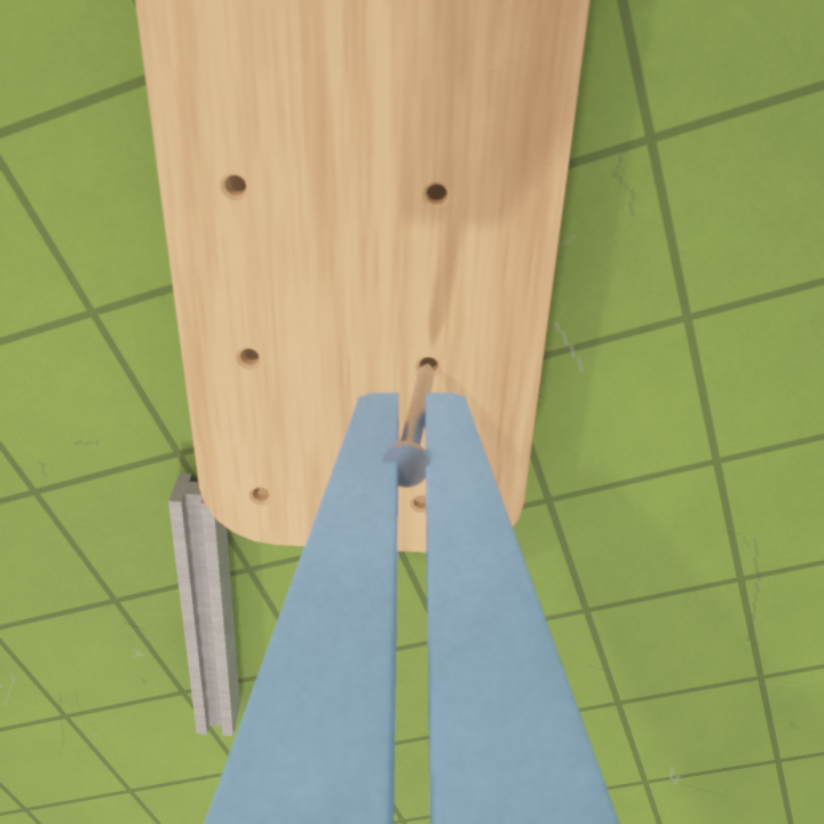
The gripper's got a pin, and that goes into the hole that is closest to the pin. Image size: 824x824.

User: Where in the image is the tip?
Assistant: [428, 364]

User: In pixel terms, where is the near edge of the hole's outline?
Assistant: [428, 358]

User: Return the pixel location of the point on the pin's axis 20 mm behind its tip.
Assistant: [415, 420]

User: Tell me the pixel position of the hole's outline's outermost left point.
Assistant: [418, 366]

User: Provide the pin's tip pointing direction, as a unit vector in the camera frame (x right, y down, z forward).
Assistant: [0.10, -0.40, 0.91]

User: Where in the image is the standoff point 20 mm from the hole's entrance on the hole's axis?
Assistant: [424, 447]

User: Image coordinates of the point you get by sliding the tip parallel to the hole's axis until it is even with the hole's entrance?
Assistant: [428, 356]

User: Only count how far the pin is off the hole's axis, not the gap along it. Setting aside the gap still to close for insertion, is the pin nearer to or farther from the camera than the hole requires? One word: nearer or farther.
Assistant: nearer

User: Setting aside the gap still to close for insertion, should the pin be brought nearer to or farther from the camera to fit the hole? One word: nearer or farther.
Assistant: farther

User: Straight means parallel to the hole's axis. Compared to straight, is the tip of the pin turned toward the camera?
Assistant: No
